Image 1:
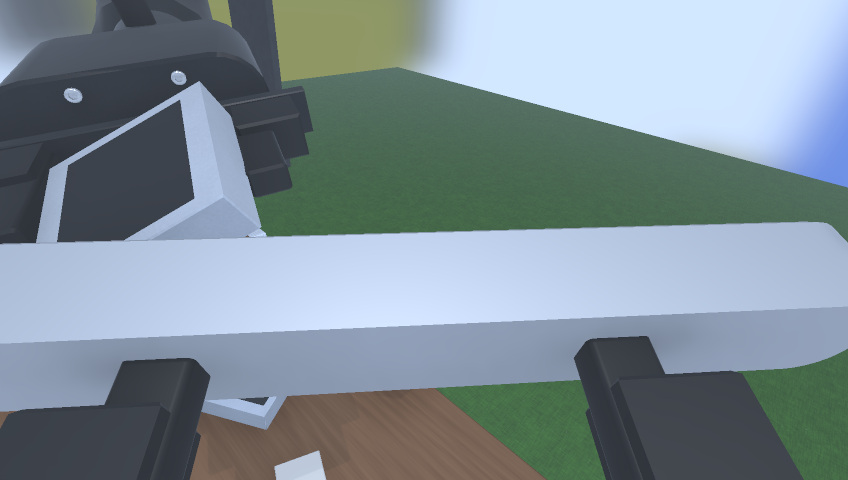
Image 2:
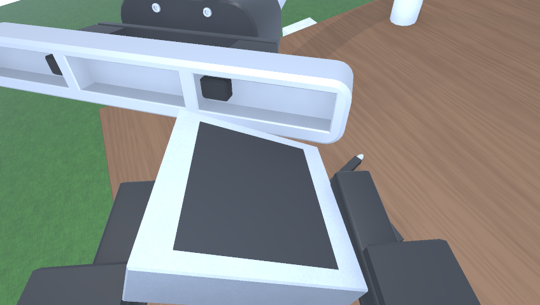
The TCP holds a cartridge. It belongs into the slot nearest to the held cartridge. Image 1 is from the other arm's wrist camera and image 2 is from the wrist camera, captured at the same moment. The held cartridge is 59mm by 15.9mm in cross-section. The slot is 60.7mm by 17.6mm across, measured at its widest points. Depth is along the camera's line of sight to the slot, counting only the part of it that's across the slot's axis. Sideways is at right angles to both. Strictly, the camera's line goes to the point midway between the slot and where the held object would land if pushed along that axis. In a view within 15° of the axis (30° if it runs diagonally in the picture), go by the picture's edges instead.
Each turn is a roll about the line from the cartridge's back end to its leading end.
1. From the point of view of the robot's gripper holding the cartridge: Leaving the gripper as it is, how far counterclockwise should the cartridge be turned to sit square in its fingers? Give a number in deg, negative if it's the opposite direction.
+21

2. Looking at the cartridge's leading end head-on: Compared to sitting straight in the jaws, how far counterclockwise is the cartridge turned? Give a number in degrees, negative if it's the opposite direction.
+21

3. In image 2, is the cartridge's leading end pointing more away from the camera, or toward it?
Away
